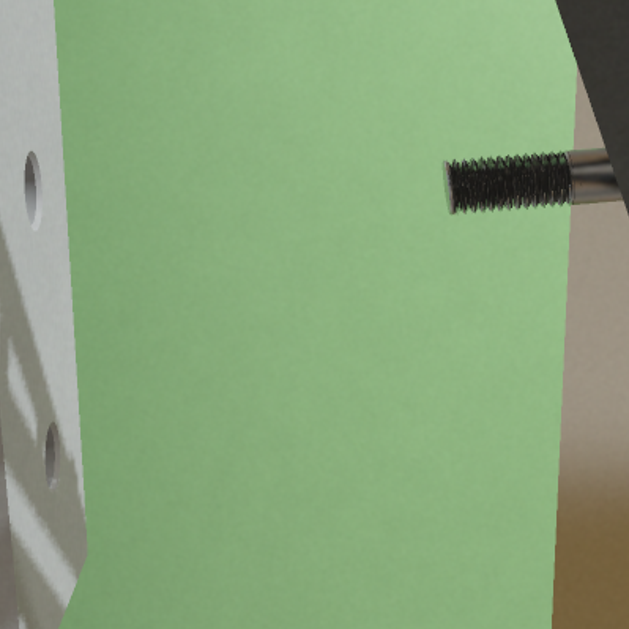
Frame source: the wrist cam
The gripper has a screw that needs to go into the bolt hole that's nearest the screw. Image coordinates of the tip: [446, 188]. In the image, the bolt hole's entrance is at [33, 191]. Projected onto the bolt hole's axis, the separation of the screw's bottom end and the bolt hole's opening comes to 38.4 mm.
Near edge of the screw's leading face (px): [448, 188]
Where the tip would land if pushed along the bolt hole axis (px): [31, 143]
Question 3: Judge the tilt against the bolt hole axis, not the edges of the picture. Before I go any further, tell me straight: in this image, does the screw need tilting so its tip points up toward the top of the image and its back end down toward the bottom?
Yes
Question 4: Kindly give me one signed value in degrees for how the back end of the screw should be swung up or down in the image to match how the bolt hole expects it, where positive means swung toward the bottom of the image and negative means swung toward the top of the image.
+10°
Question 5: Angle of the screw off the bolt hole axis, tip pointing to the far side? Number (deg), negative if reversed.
5
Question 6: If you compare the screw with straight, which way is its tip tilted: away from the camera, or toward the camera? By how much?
Away from the camera, 5 degrees
